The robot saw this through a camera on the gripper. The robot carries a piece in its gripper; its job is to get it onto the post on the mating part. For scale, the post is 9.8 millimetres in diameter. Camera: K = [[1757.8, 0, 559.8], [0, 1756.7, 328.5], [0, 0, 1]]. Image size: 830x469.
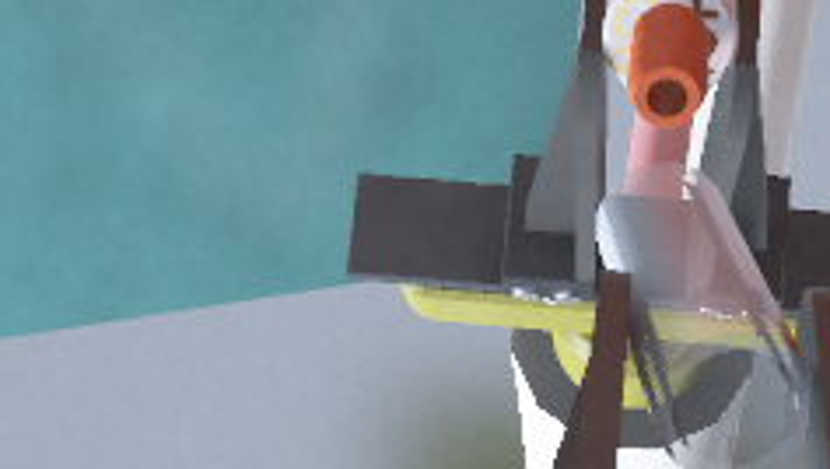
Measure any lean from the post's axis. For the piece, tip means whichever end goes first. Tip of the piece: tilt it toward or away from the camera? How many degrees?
Toward, 6.5°
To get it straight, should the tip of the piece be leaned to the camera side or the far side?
Lean it 6.5° to the camera side.
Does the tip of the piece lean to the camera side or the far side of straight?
It leans to the far side, by 6.5°.
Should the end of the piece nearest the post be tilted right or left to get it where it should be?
right
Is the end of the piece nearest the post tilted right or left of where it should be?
left
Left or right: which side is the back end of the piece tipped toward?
Right
